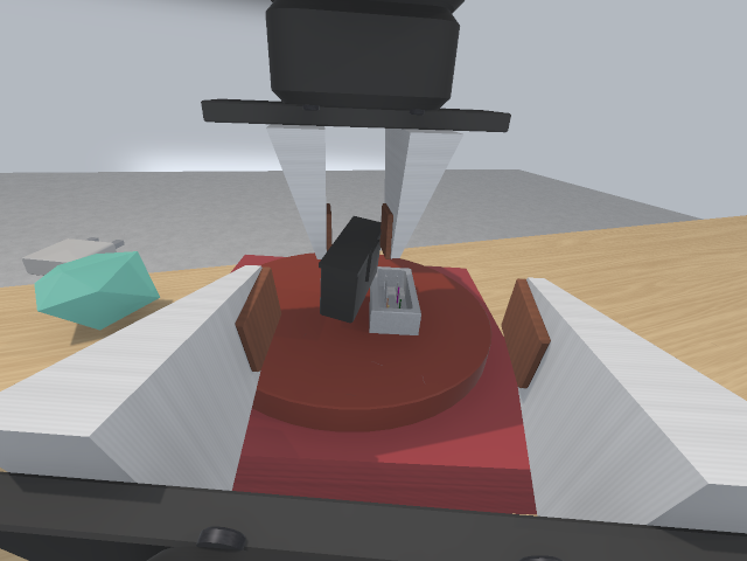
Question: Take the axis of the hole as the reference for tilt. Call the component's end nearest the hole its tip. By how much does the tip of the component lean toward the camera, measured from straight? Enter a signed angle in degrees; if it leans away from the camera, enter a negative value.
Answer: -10°

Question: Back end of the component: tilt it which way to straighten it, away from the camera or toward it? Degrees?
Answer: Away from the camera, 10°

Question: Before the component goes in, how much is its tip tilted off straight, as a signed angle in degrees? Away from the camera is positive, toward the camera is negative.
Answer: +10°

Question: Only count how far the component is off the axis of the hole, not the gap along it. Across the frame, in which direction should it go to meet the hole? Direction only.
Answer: right

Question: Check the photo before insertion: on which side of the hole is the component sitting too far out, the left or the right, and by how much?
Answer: The left, 20 mm

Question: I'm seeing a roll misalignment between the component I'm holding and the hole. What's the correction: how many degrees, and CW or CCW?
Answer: 15° CCW

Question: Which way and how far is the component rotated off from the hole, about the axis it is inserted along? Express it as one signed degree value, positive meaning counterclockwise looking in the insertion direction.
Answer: -15°

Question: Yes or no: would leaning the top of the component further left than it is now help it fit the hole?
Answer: yes

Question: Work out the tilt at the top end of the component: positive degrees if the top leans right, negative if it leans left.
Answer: +3°

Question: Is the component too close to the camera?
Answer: Yes.

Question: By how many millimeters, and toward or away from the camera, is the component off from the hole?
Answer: 15 mm toward the camera.

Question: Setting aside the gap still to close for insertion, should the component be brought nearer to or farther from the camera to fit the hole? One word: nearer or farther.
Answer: farther

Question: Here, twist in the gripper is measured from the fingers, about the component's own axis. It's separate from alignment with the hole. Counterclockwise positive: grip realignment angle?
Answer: +23°

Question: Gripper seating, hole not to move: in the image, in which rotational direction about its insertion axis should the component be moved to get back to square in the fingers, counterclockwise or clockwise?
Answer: Counterclockwise
